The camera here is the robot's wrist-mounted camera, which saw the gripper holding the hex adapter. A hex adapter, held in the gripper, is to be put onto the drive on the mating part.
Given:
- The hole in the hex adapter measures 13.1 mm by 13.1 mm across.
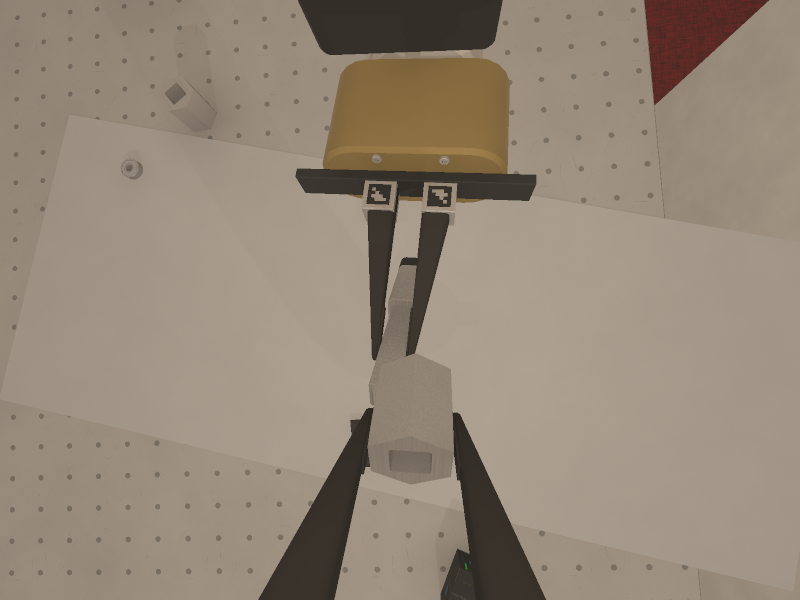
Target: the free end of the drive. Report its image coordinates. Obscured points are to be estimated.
(383, 399)
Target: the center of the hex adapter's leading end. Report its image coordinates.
(415, 379)
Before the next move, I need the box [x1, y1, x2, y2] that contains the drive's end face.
[370, 389, 395, 409]
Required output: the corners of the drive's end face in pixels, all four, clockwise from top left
(370, 389), (395, 391), (395, 409), (371, 406)
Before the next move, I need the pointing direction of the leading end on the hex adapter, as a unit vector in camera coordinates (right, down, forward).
[0.09, -0.62, 0.78]
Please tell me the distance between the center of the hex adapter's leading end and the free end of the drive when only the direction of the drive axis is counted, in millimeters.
3.1 mm
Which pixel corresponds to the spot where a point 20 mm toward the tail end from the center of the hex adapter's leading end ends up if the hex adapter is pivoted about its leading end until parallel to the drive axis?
(408, 423)
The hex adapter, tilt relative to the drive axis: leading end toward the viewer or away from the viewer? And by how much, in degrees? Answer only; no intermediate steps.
toward, 4.7 deg
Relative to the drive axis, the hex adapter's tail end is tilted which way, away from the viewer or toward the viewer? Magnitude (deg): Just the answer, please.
away, 4.7 deg
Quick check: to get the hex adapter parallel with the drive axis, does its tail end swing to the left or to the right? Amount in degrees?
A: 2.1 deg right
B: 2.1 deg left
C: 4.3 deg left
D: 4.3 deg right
C
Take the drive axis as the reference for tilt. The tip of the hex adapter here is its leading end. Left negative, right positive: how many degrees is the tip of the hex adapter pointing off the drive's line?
-4.3°
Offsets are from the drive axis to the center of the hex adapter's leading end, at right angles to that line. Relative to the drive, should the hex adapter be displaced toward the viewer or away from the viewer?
Away from the viewer
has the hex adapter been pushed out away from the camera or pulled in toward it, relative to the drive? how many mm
pulled in toward the camera, 18.3 mm
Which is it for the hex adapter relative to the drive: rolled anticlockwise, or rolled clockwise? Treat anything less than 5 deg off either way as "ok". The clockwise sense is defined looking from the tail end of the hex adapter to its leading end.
ok
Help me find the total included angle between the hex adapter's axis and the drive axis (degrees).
6.3 deg
